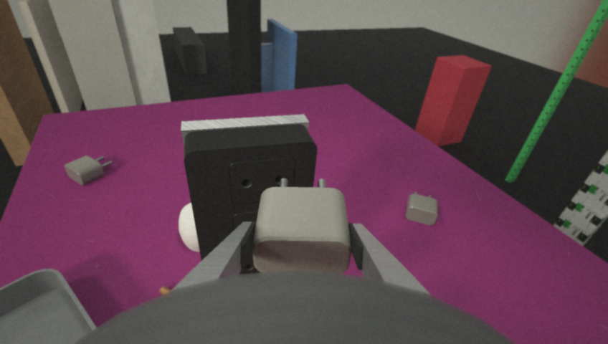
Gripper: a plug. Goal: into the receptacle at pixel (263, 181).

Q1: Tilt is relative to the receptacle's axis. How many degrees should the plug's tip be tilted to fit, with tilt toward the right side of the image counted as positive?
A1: -16°
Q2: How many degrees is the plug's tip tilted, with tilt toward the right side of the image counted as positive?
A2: 16°
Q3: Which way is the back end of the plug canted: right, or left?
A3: It's canted left.
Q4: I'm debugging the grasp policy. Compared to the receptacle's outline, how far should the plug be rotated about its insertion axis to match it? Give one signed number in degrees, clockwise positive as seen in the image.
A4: 3°
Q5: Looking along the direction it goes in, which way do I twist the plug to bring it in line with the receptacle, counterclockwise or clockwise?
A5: Twist it 3° clockwise.
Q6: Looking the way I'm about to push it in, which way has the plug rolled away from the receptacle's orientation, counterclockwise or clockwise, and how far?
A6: Counterclockwise, 3°.
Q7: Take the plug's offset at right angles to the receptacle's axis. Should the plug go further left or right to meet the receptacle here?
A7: left
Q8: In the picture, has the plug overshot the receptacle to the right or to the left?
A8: It has overshot to the right.
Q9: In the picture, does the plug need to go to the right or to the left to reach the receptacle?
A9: It needs to go to the left.
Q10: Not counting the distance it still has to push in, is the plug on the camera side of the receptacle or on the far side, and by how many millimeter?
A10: On the camera side, 9 mm.
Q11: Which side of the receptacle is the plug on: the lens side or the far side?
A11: the lens side
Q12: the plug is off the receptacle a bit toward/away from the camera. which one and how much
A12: toward, 9 mm
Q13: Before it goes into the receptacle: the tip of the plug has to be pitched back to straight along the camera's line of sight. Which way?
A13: Toward the lens
